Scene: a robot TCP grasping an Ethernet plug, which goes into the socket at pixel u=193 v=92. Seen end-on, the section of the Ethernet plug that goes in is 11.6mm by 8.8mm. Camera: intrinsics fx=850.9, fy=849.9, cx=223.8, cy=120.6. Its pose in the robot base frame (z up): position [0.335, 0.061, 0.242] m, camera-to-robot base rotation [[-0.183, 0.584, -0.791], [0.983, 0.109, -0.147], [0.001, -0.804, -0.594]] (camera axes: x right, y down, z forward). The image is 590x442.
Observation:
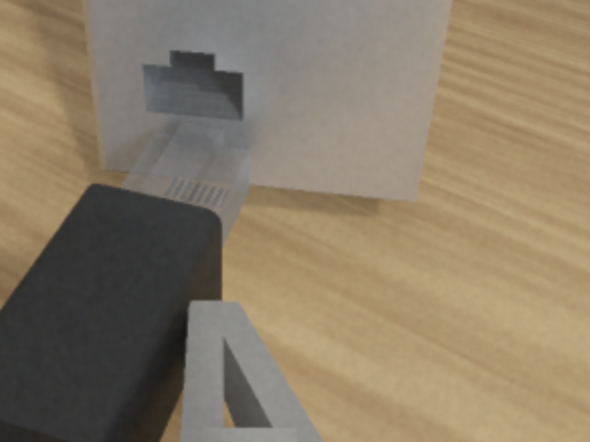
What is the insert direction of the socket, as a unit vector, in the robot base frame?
[-1.00, -0.03, 0.00]
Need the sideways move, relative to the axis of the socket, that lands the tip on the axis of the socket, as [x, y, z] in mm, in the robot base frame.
[0.0, -1.6, 8.0]
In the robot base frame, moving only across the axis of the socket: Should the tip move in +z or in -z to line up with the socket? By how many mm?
+z, 8 mm
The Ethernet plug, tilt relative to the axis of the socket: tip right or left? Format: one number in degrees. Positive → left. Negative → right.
-9
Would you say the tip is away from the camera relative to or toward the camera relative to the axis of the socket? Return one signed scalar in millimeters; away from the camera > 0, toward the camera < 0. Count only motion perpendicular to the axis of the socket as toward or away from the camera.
7
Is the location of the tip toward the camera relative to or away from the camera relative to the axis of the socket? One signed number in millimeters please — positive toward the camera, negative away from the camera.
-7
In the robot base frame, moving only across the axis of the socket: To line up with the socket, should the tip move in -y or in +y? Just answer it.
-y
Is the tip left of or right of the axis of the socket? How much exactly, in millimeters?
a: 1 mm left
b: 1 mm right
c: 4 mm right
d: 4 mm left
c
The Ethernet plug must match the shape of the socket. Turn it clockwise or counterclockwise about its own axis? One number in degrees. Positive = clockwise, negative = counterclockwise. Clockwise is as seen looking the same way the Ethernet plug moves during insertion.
0
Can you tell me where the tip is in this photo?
(204, 160)
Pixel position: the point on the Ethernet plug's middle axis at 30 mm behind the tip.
(96, 350)
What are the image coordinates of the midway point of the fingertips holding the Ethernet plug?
(87, 327)
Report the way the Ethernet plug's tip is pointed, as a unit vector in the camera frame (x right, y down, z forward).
[0.32, -0.56, 0.77]
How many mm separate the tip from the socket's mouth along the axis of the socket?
3 mm
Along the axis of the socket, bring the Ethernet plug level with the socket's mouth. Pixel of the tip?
(207, 147)
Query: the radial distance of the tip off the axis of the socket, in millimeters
8 mm
